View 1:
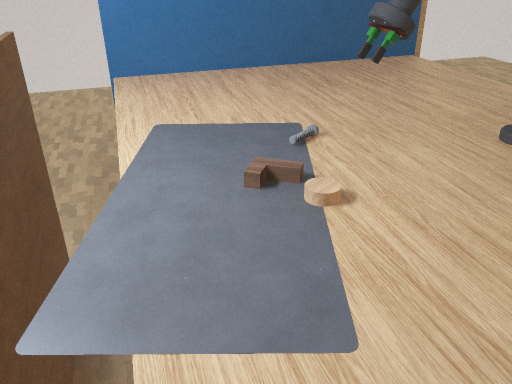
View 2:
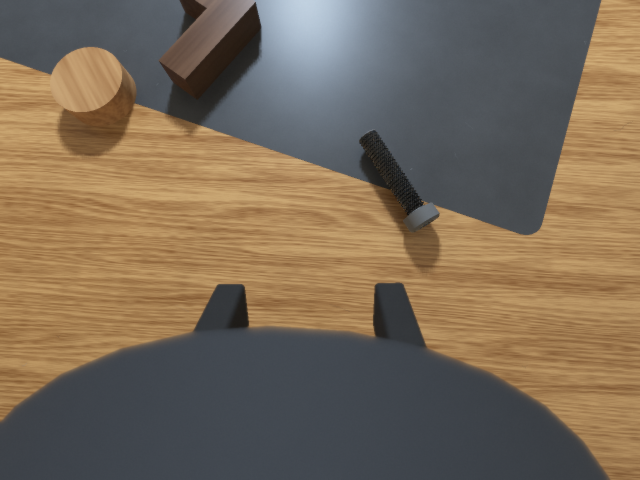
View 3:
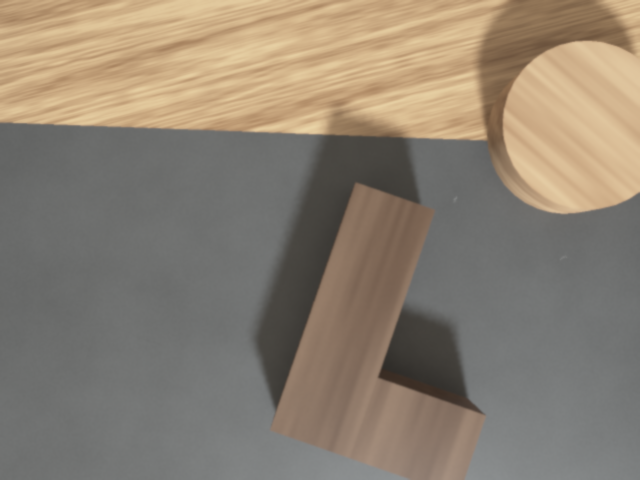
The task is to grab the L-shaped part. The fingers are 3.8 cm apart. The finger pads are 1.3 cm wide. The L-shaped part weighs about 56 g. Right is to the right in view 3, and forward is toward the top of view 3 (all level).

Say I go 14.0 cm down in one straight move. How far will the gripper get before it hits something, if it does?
All the way
